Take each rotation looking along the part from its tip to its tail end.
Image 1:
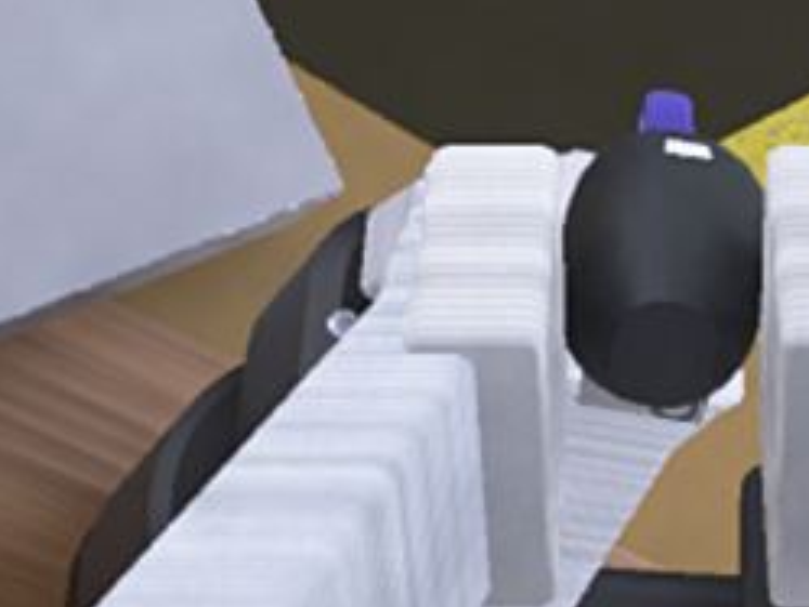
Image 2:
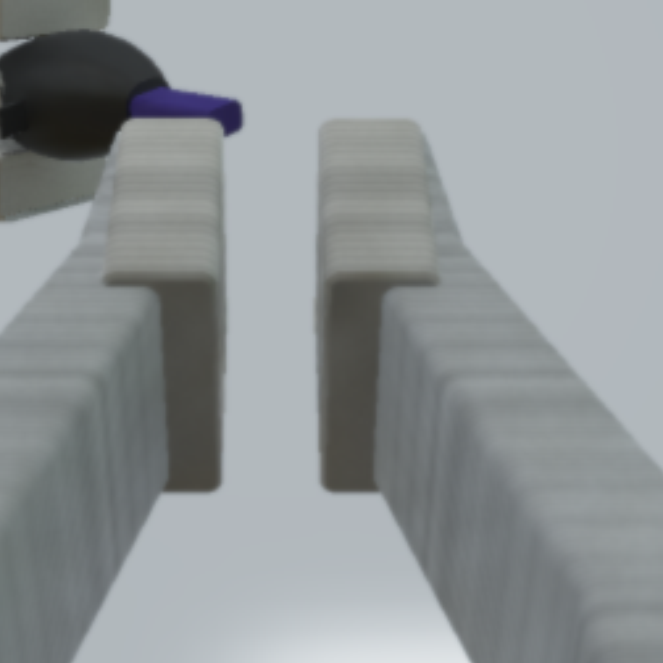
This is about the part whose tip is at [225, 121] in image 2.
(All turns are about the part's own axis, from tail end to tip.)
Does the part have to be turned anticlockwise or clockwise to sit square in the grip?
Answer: clockwise
